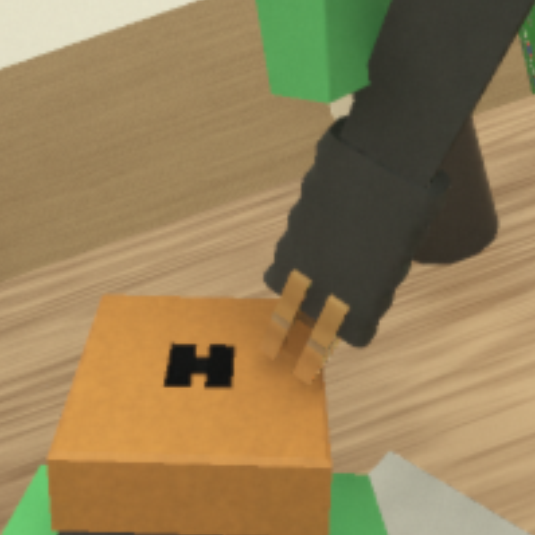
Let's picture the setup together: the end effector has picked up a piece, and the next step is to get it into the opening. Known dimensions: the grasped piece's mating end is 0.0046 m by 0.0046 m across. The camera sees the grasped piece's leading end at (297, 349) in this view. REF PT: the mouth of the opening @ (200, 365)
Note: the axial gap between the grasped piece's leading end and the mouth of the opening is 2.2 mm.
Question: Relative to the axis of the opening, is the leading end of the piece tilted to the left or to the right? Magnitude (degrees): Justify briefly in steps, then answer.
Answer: Leading end at (297, 349)
20 mm back along its center line: (390, 152)
If it were straight, that would be at (306, 102)
The difference has a component of 77.2 px to the right
At about 15.09 px/mm, that's 77.2 / 15.09 = 5.1 mm
Its rear end leans asin(5.1 / 20) = 15° that way, so its leading end points to the left
Answer: left, 15°

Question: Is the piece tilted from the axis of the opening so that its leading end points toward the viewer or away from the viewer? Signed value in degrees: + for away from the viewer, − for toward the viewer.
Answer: 15

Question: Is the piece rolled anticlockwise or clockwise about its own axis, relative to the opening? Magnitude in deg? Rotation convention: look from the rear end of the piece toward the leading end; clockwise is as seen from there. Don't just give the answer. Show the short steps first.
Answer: Across its leading end, its midline runs from (273, 331) to (322, 367)
Matched to the opening, that would run from (268, 342) to (326, 355)
So it's rolled about 29° clockwise
Answer: clockwise, 29°

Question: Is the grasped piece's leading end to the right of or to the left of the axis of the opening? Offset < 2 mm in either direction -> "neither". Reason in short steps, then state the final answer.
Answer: Leading end at (297, 349), opening at (200, 365)
Gap along the axis ≈ 2.2 mm
Pushed straight in, it lands at (296, 373)
Its miss has a component of 96.3 px to the right
Scale that way ≈ 12.93 px/mm
Offset = 96.3 / 12.93 = 7.4 mm
Answer: right

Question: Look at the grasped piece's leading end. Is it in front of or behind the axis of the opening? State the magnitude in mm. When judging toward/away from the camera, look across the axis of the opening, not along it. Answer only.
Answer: in front, 0.8 mm
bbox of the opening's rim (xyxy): [163, 343, 235, 388]
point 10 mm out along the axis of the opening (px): (199, 251)
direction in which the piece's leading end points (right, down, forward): [-0.27, 0.81, 0.52]
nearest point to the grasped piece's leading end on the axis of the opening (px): (200, 340)
